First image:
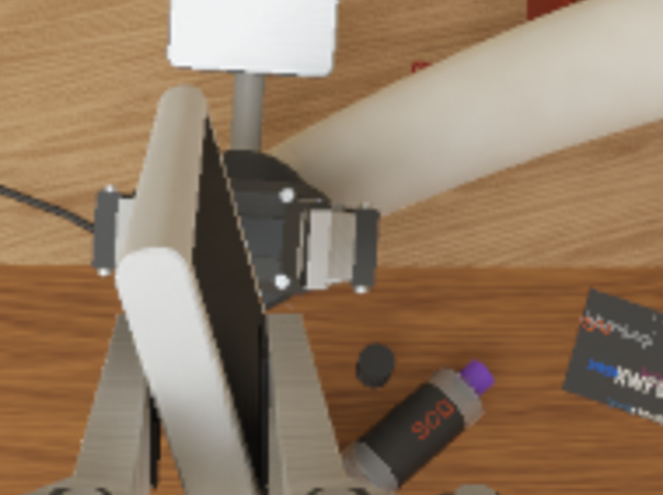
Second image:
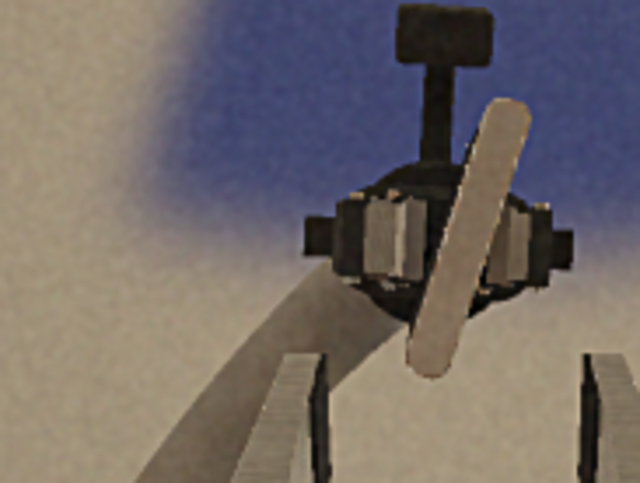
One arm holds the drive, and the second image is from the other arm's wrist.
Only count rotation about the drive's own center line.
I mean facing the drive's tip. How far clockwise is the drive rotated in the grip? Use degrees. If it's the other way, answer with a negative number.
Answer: 15

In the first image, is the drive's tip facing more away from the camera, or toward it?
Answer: away

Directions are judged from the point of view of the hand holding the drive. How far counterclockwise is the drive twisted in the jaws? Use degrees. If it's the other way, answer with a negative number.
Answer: 15

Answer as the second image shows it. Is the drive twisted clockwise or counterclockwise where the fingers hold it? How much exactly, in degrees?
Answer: clockwise, 15 deg

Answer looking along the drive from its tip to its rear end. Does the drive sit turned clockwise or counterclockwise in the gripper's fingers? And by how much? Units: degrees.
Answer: clockwise, 15 deg
